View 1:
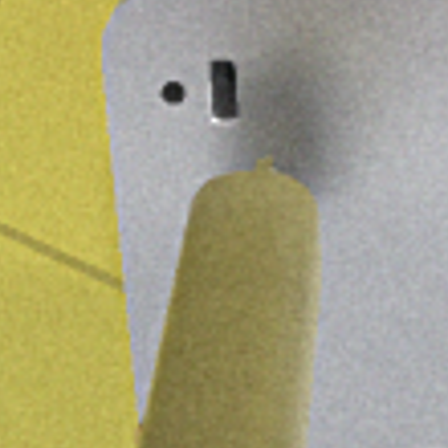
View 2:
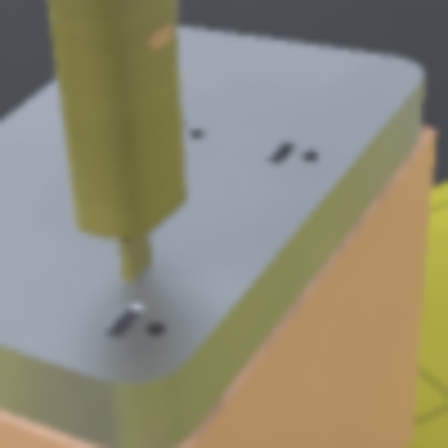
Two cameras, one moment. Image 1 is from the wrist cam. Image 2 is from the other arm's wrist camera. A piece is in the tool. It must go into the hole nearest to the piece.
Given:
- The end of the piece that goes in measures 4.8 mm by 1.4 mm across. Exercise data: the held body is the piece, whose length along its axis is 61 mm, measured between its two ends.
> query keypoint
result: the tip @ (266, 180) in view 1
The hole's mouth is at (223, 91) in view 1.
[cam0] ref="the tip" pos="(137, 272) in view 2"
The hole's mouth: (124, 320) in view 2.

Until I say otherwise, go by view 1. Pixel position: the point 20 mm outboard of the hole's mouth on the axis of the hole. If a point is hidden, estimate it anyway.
(179, 232)
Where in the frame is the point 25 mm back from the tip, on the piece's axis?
(233, 395)
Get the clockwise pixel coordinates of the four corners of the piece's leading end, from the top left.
(256, 156), (273, 156), (276, 202), (259, 203)
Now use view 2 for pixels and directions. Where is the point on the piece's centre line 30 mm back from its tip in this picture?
(115, 31)
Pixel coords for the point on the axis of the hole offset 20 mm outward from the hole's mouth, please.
(106, 168)
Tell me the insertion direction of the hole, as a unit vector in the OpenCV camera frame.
[0.13, 0.81, 0.57]
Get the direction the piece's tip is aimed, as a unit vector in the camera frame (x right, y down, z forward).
[0.12, 0.85, 0.51]
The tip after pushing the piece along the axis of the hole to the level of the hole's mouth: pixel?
(137, 274)
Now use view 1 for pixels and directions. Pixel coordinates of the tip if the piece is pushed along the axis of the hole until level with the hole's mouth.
(266, 177)
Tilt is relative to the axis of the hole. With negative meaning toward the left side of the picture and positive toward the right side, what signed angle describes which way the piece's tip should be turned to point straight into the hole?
+3°
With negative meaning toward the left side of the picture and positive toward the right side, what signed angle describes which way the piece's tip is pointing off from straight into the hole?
-3°
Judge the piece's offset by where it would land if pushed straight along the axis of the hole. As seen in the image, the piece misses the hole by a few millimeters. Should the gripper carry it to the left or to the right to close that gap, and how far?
To the left, 5 mm
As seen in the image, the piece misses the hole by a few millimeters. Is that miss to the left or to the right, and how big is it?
To the right, 5 mm
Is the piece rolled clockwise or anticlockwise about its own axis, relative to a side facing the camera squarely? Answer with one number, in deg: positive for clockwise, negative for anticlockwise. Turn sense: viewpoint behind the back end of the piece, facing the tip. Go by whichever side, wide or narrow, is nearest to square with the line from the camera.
-10
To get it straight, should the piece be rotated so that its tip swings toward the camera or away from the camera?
Away from the camera
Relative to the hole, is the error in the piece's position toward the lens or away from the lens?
Away from the lens
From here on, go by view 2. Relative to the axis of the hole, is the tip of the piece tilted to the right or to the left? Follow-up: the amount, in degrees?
left, 1°
